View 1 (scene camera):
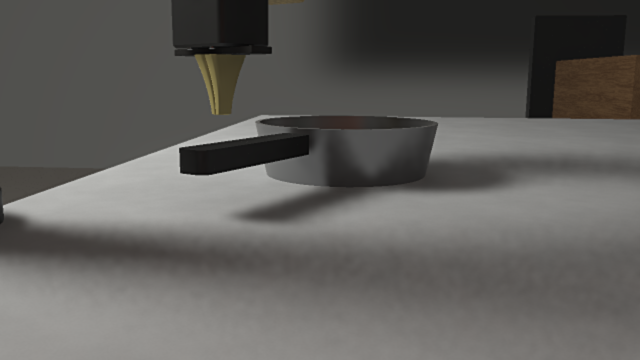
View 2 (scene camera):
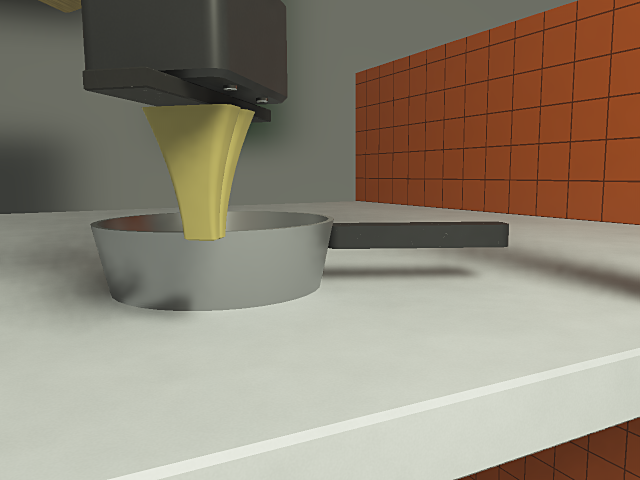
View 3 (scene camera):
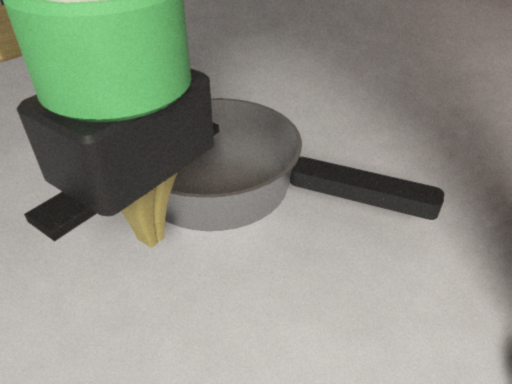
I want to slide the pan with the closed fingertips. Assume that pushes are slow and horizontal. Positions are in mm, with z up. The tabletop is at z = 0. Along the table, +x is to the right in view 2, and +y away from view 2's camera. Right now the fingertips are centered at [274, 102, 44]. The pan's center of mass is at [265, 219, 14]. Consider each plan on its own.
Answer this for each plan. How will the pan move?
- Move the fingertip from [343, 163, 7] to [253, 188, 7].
It slides, and turns clockwise by about 30° (seen from above).
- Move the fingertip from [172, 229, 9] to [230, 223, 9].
It slides along with almost no turn.
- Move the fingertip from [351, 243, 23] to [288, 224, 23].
It slides along with almost no turn.
